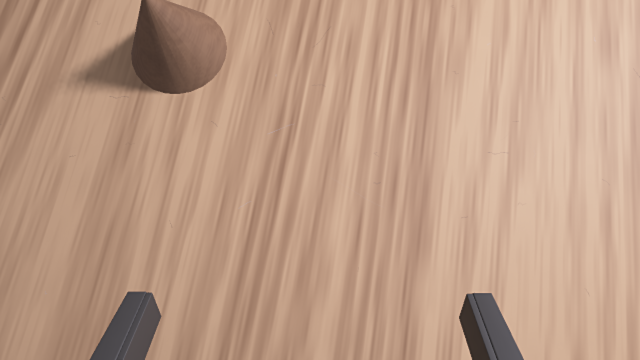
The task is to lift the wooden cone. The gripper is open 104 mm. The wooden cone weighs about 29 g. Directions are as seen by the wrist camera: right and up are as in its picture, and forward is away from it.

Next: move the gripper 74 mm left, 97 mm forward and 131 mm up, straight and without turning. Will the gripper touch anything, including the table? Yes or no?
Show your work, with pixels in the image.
Path of the gripper's tip: (309, 304) to (187, 29)
Height above the table: 78 mm to 17 mm
Nothing is in the way.
Answer: No
